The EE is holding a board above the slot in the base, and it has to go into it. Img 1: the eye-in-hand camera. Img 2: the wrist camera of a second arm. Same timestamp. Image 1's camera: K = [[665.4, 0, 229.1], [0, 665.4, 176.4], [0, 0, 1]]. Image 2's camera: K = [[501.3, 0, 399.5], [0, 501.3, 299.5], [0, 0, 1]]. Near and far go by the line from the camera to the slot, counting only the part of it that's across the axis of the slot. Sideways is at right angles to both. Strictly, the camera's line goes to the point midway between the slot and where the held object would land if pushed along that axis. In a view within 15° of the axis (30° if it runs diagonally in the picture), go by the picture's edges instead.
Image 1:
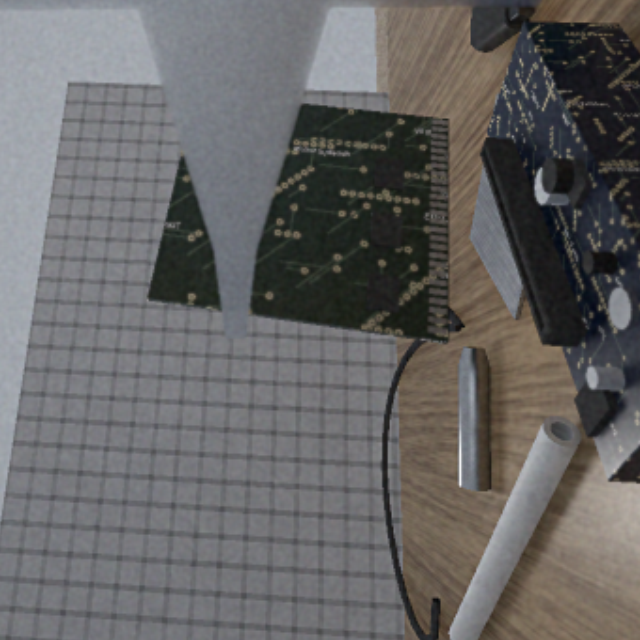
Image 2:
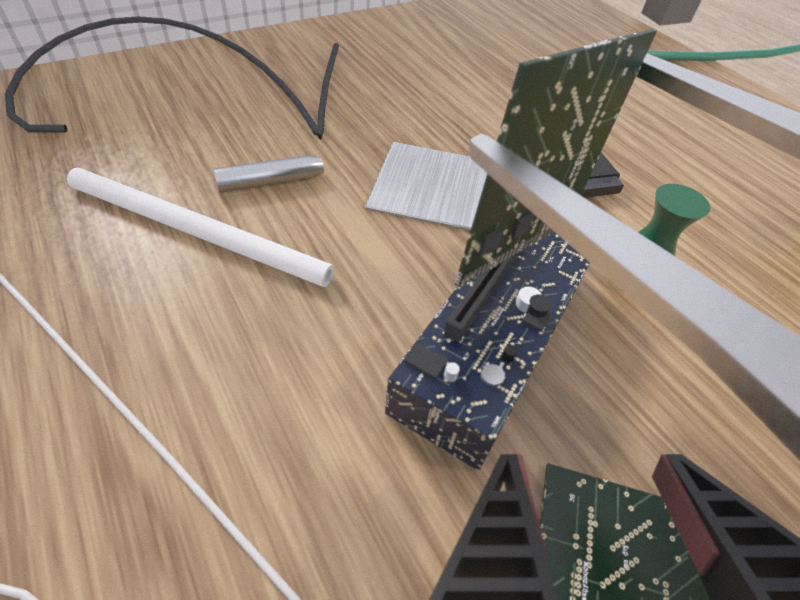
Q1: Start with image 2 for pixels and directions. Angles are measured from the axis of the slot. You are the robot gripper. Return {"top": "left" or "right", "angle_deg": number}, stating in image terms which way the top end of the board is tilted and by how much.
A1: {"top": "right", "angle_deg": 2}

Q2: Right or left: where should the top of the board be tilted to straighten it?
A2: left

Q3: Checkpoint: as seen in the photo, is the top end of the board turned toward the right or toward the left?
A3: right

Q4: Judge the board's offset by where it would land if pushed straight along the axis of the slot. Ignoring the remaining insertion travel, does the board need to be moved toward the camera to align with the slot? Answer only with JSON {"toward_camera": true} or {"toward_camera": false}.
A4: {"toward_camera": false}

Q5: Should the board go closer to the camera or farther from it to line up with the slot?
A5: Farther

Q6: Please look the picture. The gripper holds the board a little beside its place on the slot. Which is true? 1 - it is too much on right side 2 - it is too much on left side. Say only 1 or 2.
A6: 1

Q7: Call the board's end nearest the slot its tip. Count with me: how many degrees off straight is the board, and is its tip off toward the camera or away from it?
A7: 6 degrees, toward the camera.

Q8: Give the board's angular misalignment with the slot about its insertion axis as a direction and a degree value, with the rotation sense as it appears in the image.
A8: clockwise 17 deg
